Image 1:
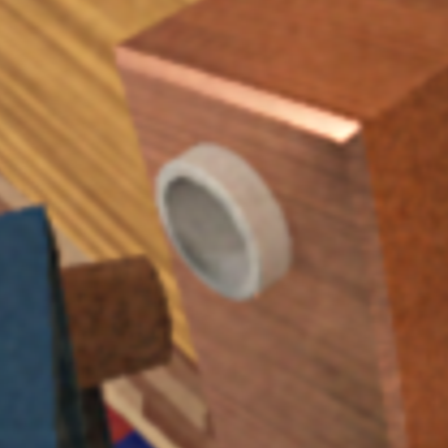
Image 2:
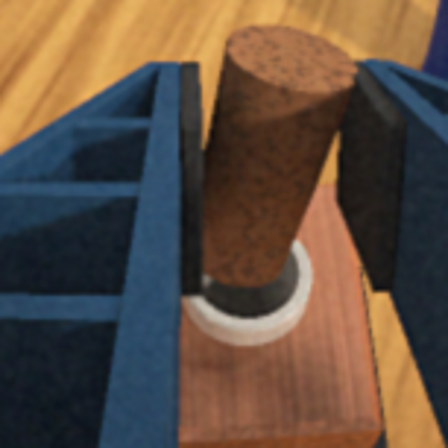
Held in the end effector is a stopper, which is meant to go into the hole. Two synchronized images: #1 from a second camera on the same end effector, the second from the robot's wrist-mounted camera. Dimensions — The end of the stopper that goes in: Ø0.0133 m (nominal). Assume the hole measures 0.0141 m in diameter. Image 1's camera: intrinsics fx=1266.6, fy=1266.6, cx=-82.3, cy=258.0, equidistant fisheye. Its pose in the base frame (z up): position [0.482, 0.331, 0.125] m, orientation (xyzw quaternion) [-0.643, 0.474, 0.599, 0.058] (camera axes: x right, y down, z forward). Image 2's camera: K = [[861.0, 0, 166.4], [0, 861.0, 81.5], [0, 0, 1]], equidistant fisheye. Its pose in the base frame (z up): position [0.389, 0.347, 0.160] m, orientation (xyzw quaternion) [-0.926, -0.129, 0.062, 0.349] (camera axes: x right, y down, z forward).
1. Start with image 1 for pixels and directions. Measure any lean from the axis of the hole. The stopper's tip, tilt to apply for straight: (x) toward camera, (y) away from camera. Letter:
y
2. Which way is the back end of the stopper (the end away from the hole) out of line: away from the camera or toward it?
Away from the camera
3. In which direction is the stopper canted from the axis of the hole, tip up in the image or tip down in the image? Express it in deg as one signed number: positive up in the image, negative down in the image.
-20.4
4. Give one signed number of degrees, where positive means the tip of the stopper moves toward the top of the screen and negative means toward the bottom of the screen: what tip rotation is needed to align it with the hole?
20.4
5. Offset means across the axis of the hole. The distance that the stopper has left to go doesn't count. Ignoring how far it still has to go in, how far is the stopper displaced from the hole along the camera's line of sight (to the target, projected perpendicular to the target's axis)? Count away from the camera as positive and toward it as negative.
-1.3 mm
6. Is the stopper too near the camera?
Yes
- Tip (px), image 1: [153, 309]
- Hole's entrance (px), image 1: [205, 233]
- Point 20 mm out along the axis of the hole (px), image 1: [63, 327]
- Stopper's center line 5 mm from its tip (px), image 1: [108, 319]
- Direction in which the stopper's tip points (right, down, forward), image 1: [0.98, -0.20, 0.10]
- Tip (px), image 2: [235, 252]
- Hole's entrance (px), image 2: [246, 271]
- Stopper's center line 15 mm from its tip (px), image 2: [265, 152]
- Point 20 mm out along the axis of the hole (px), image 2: [255, 187]
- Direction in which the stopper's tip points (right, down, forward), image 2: [-0.17, 0.85, 0.49]
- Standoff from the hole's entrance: 10.9 mm
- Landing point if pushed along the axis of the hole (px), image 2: [232, 294]
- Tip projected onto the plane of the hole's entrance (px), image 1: [228, 259]
